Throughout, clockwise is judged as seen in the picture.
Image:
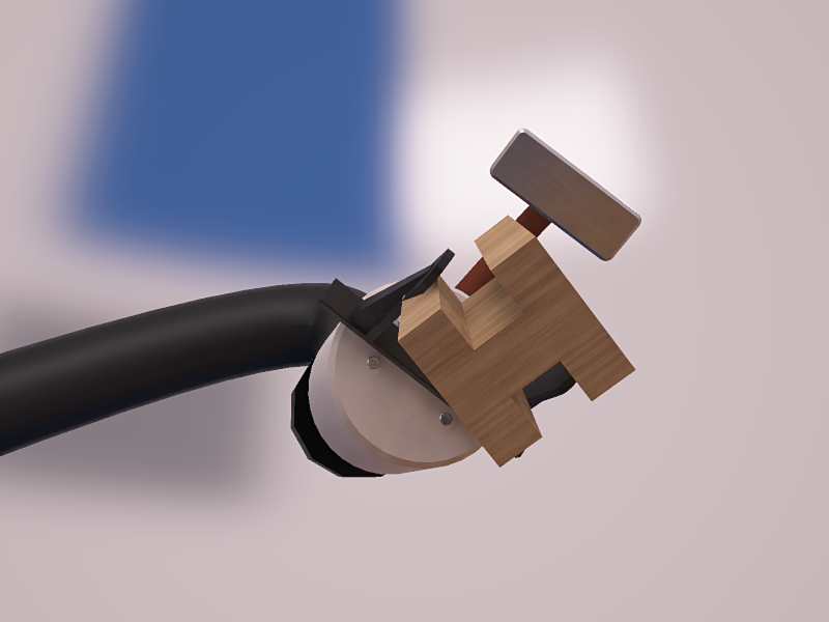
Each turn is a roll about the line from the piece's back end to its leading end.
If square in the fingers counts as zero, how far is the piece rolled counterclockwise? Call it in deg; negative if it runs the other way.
-14
